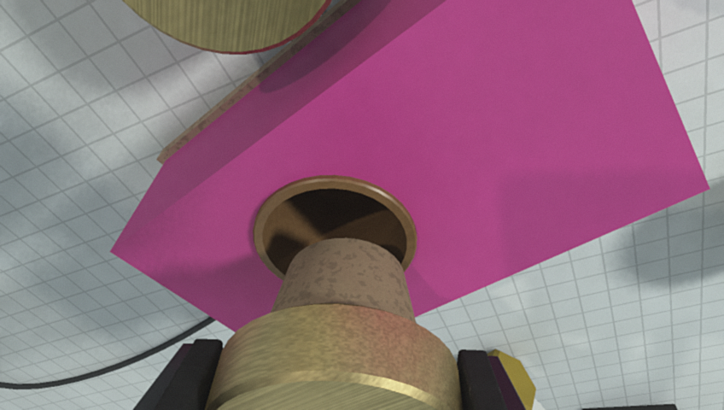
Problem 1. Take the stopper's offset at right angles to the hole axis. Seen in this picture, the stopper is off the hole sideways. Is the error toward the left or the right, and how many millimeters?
Toward the right, 3.4 mm
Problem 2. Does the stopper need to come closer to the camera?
Yes.
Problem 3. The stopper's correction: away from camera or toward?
Toward the camera.
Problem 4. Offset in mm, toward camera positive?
-6.9 mm
